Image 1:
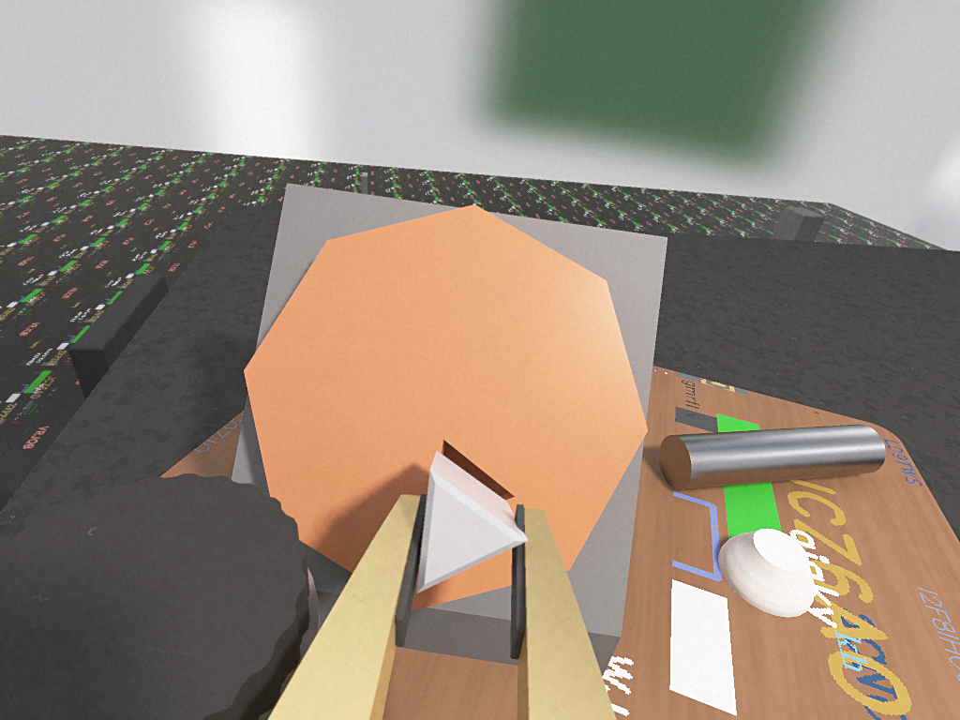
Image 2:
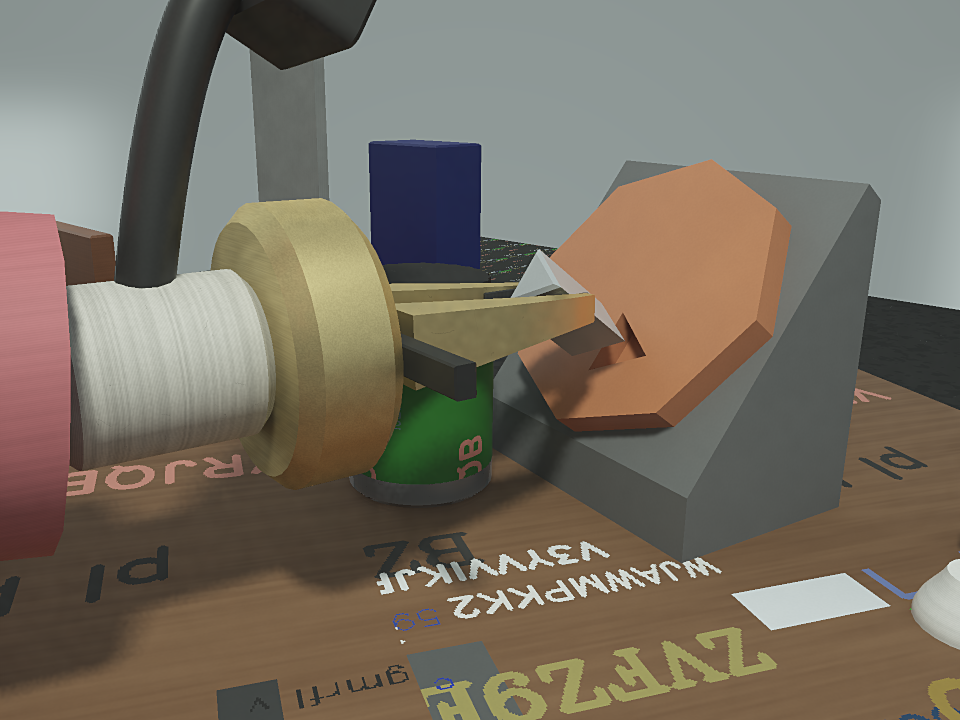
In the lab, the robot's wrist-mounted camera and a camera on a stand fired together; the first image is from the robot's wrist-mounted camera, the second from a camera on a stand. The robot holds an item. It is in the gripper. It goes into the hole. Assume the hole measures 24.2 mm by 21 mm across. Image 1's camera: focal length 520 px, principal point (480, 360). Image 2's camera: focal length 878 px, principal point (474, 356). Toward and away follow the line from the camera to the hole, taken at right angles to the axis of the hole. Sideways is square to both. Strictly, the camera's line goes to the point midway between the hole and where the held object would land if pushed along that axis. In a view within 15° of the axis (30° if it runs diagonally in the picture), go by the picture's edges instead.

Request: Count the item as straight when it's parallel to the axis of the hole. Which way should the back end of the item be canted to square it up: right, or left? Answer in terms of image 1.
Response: It should be canted left.

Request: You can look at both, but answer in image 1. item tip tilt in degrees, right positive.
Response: -2.9

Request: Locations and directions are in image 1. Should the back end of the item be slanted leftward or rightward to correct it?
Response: It should be slanted leftward.

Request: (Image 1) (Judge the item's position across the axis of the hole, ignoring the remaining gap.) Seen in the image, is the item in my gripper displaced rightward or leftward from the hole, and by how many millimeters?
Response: Leftward, 1.1 mm

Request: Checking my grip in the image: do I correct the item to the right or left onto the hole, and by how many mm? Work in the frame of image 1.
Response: Right, 1.1 mm

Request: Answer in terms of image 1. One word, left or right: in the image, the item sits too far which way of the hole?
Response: left

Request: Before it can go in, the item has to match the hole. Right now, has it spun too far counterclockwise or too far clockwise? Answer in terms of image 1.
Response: counterclockwise
